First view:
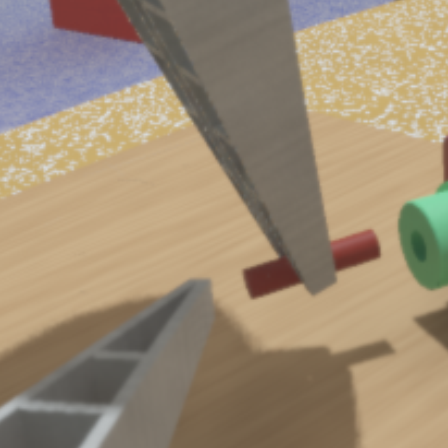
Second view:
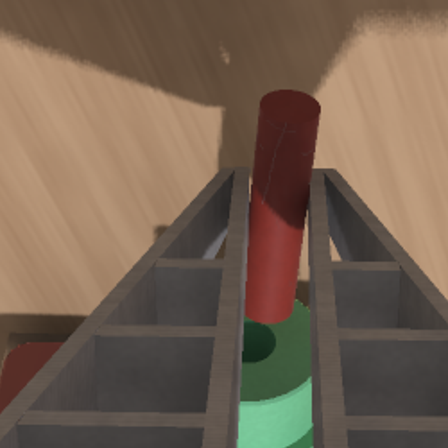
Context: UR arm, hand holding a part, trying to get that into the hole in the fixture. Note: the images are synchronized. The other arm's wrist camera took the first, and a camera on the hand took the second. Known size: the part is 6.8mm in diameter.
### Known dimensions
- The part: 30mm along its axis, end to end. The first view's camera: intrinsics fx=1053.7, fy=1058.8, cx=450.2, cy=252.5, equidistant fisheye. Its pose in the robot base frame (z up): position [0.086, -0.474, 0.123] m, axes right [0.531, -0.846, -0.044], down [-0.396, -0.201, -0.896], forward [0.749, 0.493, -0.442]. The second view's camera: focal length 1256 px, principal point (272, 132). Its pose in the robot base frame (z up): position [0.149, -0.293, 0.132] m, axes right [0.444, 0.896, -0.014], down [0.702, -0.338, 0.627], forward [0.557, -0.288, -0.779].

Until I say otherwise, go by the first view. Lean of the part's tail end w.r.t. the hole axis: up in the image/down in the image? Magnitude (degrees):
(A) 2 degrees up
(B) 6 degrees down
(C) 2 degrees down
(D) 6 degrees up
C
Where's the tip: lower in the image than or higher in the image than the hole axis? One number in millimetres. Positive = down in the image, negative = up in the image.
-3
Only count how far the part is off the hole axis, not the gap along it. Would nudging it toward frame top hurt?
Yes
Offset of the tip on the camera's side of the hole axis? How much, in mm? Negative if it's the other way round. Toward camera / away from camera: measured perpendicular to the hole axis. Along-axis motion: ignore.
-1
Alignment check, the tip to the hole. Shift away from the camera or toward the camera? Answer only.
toward
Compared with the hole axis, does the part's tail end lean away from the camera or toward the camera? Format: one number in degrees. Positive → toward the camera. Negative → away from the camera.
-5
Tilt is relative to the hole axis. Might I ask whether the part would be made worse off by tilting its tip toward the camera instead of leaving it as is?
Yes
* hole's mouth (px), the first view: (418, 246)
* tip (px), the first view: (374, 243)
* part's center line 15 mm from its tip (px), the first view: (311, 264)
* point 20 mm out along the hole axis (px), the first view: (336, 270)
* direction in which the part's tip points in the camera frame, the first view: [0.89, -0.29, 0.35]
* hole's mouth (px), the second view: (247, 341)
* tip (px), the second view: (266, 304)
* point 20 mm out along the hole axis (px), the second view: (249, 228)
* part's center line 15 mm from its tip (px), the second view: (277, 209)
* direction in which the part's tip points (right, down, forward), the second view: [-0.09, 0.82, 0.57]
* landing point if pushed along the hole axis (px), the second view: (264, 356)
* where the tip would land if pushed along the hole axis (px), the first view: (413, 232)
